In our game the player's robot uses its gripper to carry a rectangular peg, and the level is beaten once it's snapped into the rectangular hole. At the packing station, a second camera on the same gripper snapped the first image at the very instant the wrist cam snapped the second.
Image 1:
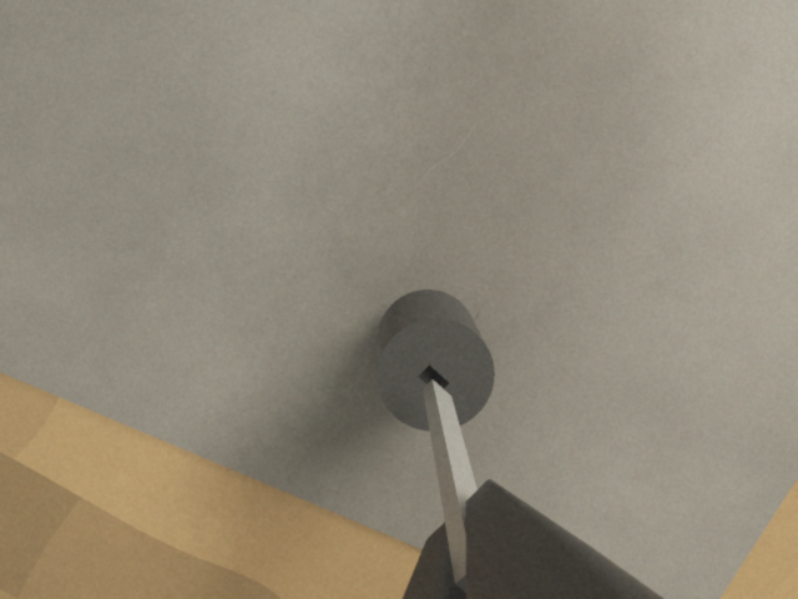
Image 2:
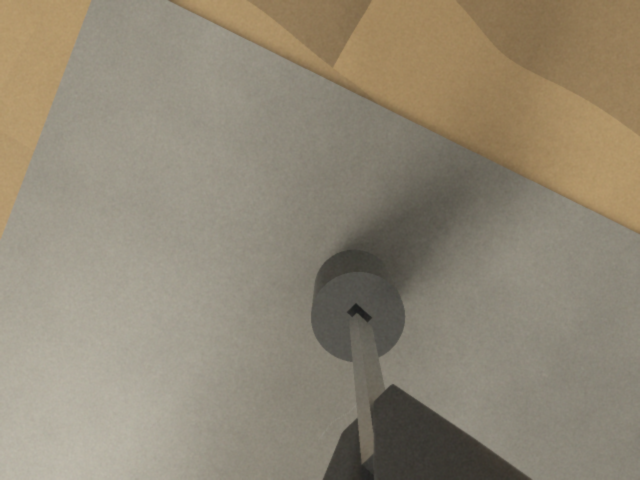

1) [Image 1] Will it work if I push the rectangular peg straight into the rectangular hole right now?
Yes. It's lined up and straight, so push it straight in.
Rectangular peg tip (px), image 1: [436, 392]
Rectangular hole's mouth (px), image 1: [433, 379]
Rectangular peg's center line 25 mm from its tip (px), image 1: [445, 430]
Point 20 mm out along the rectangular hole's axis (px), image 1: [439, 405]
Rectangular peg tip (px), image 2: [360, 323]
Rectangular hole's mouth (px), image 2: [359, 315]
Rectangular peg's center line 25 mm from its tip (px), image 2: [364, 351]
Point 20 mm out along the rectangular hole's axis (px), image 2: [362, 334]
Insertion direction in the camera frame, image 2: [0.02, -0.18, 0.98]
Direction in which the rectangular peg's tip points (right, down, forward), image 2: [0.02, -0.18, 0.98]
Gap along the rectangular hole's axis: 9.9 mm
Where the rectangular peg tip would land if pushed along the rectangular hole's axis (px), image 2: [359, 314]
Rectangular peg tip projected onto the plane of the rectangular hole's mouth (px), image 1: [434, 380]
